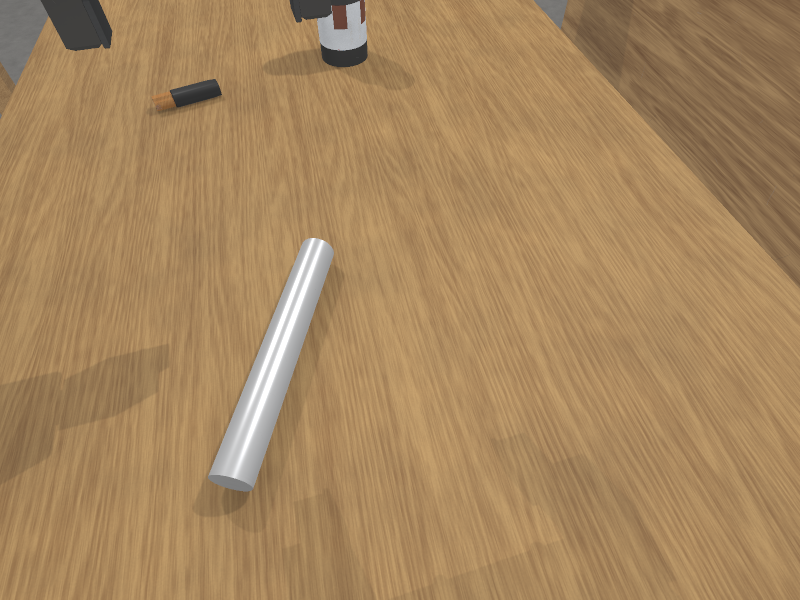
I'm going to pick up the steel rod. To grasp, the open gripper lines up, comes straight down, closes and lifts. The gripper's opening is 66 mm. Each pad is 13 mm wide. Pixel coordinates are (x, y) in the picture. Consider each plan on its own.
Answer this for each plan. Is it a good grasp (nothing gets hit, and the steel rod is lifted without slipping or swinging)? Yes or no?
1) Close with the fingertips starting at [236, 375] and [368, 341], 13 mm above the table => No
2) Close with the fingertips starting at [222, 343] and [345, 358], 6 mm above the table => Yes
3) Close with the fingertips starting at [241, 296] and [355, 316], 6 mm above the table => Yes
